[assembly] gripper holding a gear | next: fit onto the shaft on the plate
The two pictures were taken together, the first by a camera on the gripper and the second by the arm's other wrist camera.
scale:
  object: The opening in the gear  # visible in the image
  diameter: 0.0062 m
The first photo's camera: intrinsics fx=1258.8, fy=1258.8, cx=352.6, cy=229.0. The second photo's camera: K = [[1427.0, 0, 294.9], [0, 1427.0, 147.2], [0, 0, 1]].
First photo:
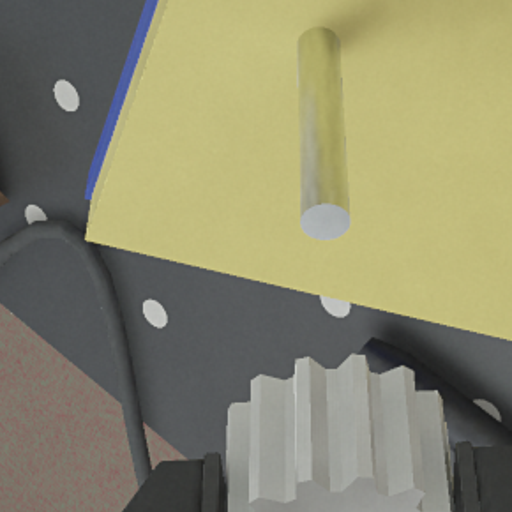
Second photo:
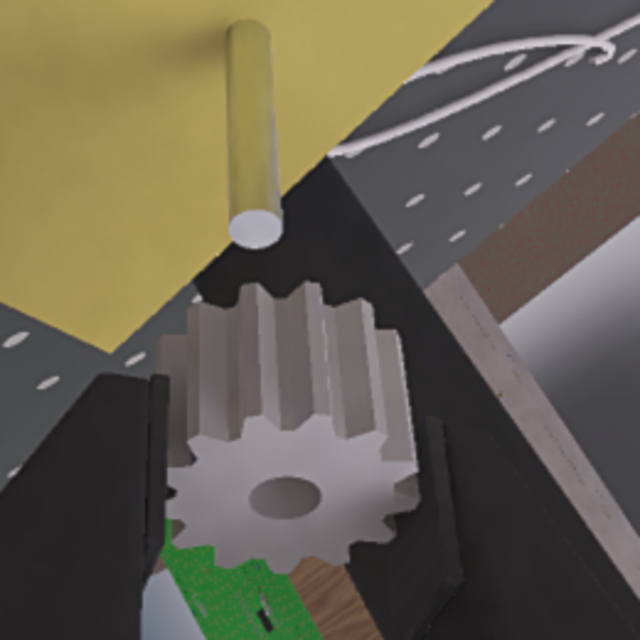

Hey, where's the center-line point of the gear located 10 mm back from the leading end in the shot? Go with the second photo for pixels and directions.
(283,455)

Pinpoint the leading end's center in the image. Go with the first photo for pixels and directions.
(336,424)

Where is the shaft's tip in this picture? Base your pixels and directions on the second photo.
(255,229)

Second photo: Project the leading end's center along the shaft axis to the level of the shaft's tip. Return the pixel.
(268,188)

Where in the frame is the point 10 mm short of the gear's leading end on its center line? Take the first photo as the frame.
(339,506)

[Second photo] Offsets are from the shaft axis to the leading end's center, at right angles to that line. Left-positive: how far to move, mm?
1.6 mm

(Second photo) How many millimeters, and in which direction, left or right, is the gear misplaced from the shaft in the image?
1.6 mm, right

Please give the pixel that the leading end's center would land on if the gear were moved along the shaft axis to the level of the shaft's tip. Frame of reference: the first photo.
(329,259)

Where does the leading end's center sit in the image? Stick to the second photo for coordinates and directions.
(278,366)

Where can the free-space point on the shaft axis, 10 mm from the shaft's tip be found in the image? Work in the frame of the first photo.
(327,285)

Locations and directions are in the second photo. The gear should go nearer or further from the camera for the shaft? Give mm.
Further, 6.0 mm.

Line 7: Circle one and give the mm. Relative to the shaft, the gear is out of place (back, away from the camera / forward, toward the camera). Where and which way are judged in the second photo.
Forward, toward the camera, 6.0 mm

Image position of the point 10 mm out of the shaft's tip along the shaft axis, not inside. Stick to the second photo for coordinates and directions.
(258,297)

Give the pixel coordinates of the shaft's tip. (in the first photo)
(325,222)

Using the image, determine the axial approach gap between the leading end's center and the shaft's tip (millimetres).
24.2 mm

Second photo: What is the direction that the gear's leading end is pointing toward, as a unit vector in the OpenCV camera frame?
[-0.05, -0.66, 0.75]
